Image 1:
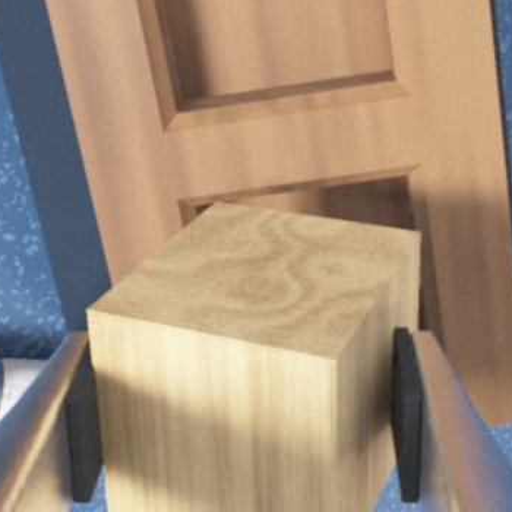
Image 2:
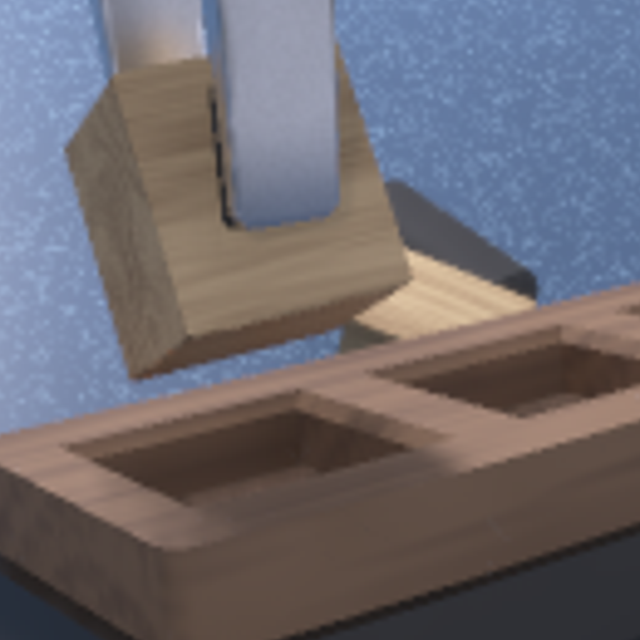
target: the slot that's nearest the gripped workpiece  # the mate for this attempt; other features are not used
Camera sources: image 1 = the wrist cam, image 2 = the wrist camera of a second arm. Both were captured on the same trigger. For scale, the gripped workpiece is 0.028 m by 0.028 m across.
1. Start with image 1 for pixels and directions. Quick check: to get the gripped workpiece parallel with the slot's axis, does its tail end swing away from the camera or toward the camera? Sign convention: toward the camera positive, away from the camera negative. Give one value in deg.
+3

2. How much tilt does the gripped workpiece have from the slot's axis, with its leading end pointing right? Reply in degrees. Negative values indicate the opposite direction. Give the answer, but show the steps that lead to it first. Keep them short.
Leading end at (316, 310)
30 mm back along its center line: (216, 443)
If it were straight, that would be at (319, 439)
The difference has a component of 104.3 px left
At about 9.47 px/mm, that's 104.3 / 9.47 = 11.0 mm
Its tail end leans asin(11.0 / 30) = 22° that way, so its leading end points right
Answer: +22

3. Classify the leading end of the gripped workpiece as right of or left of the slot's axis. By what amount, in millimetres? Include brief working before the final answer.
Leading end at (316, 310), slot at (317, 293)
Gap along the axis ≈ 12.7 mm
Pushed straight in, it lands at (315, 271)
Its miss has a component of 1.4 px left
Scale that way ≈ 6.82 px/mm
Offset = 1.4 / 6.82 = 0.2 mm
Answer: 0.2 mm left

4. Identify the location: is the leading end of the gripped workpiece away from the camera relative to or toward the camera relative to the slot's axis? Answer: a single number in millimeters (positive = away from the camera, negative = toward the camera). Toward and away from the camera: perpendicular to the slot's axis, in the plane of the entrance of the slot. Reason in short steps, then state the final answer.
Image 1: leading end at (316, 310), slot at (317, 293)
Image 2: leading end at (267, 334), slot at (251, 442)
Let g be the gap along the axis, d the offset away from image 1's camera, and s the offset to the right in image 1
s ≈ -0.2 mm
In image 1 it looks 2.3 mm out along the axis: 0.43 g + 0.9 d = 2.3
In image 2 it looks 12.6 mm out along the axis: 0.96 g - 0.1 d - 0.25 s = 12.6
Solving: g = 12.7 mm, d = -3.5 mm
Answer: -3.5

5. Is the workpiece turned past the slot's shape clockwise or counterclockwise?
clockwise

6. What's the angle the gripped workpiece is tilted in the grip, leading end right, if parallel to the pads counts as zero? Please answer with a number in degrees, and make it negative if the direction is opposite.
+21
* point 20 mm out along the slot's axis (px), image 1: (319, 361)
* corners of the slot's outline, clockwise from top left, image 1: (193, 210), (409, 179), (434, 372), (231, 400)
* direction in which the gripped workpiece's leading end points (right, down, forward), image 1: [0.37, -0.34, 0.87]
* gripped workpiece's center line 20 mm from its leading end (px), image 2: (220, 177)
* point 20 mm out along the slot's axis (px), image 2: (234, 279)
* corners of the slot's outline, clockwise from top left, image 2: (80, 446), (294, 394), (432, 438), (200, 500)
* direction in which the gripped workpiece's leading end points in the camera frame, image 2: [0.27, 0.95, -0.16]
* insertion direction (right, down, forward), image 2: [0.12, 0.97, 0.19]
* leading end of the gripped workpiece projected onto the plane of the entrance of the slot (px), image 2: (277, 436)

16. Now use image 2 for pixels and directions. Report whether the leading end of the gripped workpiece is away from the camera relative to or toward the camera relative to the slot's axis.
away

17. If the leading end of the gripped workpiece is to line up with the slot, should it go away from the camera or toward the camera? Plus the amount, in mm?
1.5 mm toward

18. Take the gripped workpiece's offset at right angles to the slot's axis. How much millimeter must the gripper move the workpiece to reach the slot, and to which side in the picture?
3.2 mm to the left

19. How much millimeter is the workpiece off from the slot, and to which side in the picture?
3.2 mm to the right
